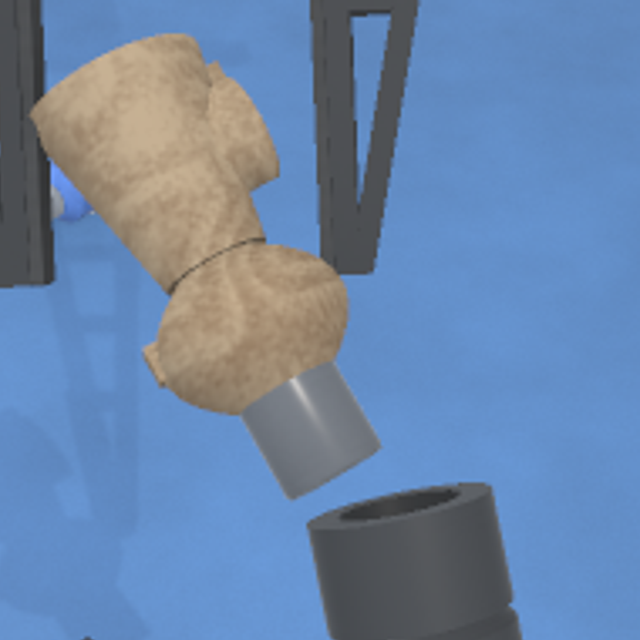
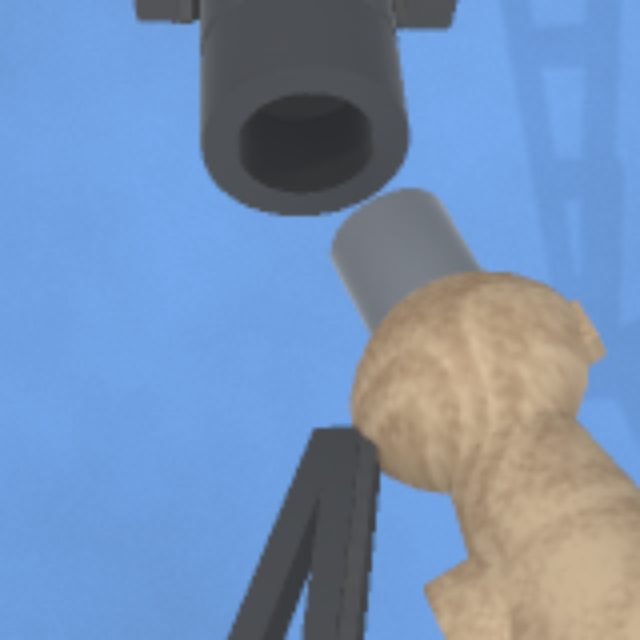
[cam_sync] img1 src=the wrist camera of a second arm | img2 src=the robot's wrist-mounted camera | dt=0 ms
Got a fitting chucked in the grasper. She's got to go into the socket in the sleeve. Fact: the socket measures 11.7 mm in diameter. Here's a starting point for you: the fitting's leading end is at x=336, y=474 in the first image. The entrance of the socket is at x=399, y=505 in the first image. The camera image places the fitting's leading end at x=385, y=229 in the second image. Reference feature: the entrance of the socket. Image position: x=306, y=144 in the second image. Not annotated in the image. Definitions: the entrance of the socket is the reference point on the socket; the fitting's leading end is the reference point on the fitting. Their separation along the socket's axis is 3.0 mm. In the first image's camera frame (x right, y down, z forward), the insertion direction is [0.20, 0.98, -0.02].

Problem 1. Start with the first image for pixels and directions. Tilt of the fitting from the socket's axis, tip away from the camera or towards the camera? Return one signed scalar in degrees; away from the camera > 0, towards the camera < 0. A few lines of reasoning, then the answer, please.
If it were straight, the fitting would be seen about 83° from end-on
It's seen about 93° from end-on
Its tail end leans 93 - 83 = 10° away from the camera, so its tip points towards the camera
=> -10
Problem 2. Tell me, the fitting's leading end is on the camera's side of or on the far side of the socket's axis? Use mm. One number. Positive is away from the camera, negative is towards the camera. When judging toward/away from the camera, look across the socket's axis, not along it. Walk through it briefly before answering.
The first image: tip at x=336, y=474, socket at x=399, y=505
The second image: tip at x=385, y=229, socket at x=306, y=144
Let g be the gap along the axis, d the offset away from the first image's camera, and s the offset to the right in the first image
s ≈ -5.3 mm
In the first image it looks 4.2 mm out along the axis: 0.99 g + 0.14 d = 4.2
In the second image it looks 7.9 mm out along the axis: 0.7 g + 0.71 d + 0.08 s = 7.9
Solving: g = 3.0 mm, d = 8.8 mm
=> 8.8
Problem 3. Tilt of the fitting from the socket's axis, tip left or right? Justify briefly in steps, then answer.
Tip at x=336, y=474
30 mm back along its center line: x=188, y=217
If it were straight, that would be at x=277, y=177
The difference has a component of 97.2 px left
At about 10.07 px/mm, that's 97.2 / 10.07 = 9.7 mm
Its tail end leans asin(9.7 / 30) = 19° that way, so its tip points right
=> Right
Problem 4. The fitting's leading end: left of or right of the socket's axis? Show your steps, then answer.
Tip at x=336, y=474, socket at x=399, y=505
Gap along the axis ≈ 3.0 mm
Pushed straight in, it lands at x=342, y=504
Its miss has a component of 55.9 px left
Scale that way ≈ 10.49 px/mm
Offset = 55.9 / 10.49 = 5.3 mm
=> Left
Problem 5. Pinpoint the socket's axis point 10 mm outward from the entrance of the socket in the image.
x=378, y=400
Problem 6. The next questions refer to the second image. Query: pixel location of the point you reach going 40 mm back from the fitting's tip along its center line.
x=613, y=633
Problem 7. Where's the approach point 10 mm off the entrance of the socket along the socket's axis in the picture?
x=312, y=231
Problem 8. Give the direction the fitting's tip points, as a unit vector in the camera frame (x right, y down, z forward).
[-0.46, -0.65, 0.61]
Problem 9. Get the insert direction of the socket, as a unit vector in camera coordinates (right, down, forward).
[-0.14, -0.62, 0.77]
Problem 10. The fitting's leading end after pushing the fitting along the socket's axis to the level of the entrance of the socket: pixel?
x=382, y=204
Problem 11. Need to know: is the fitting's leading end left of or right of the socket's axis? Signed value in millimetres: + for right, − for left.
6.0
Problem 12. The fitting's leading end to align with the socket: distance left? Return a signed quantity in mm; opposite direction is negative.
6.0
